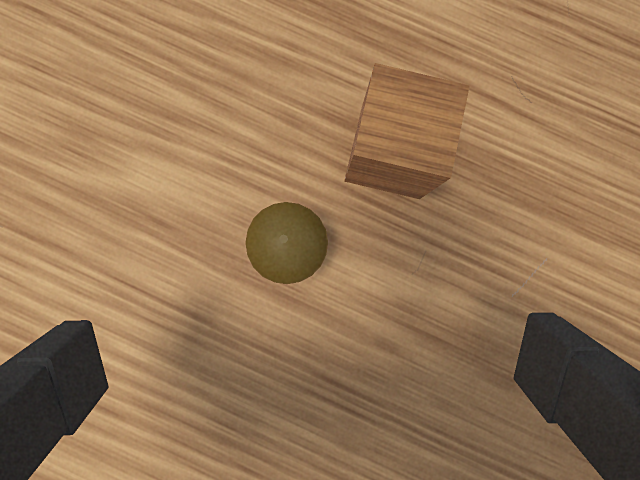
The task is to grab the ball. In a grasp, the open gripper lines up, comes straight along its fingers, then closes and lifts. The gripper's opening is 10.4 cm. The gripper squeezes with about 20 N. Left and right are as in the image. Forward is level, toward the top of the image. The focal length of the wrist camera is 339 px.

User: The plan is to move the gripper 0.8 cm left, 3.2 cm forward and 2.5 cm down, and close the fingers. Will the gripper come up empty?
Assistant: Yes.

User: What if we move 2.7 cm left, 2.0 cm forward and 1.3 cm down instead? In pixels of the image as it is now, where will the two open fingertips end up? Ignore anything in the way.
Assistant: (38, 272) and (399, 267)

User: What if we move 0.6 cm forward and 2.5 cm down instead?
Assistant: (151, 315) and (472, 310)

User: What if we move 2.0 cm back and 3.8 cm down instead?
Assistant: (164, 388) and (458, 382)

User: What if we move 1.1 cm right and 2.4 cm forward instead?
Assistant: (150, 255) and (554, 250)
